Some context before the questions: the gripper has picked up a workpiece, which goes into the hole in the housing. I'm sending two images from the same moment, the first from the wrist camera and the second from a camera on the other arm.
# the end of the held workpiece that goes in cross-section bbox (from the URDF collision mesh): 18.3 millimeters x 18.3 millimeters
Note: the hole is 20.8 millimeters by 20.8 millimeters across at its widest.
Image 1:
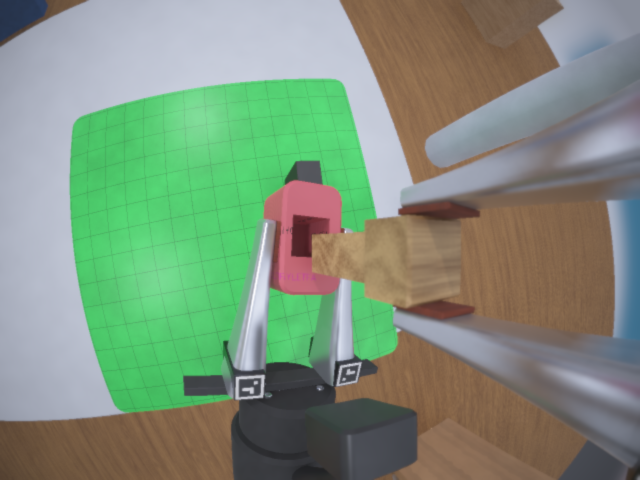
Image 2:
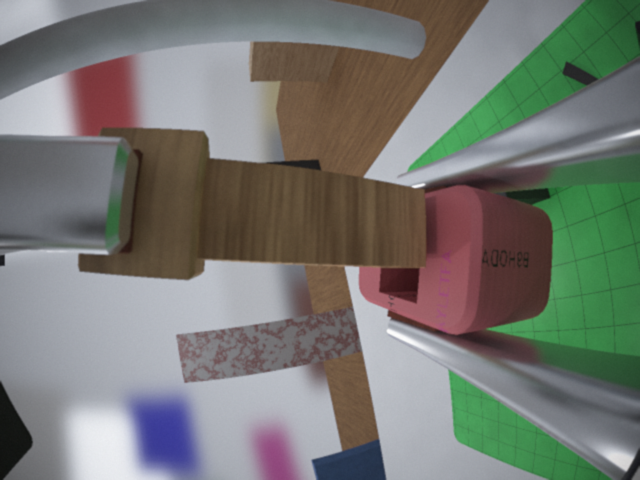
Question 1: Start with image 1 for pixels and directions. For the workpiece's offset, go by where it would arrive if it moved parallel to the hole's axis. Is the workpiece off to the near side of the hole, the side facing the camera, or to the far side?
far
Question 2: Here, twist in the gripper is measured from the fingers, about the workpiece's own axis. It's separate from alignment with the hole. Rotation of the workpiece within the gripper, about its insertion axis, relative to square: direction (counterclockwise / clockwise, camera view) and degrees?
counterclockwise, 4°
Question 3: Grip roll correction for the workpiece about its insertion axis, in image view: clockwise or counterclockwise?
clockwise
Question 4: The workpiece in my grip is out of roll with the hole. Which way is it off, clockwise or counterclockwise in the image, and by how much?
Counterclockwise, by 4°.
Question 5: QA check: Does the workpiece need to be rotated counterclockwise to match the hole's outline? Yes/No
No
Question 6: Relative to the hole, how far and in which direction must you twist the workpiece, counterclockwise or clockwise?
Twist it 4° clockwise.
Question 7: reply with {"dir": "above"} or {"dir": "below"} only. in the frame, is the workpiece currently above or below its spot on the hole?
{"dir": "below"}
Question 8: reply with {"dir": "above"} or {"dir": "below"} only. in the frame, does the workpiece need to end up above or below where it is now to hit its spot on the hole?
{"dir": "above"}
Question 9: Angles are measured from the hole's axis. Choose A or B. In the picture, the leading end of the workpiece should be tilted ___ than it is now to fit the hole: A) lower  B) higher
A
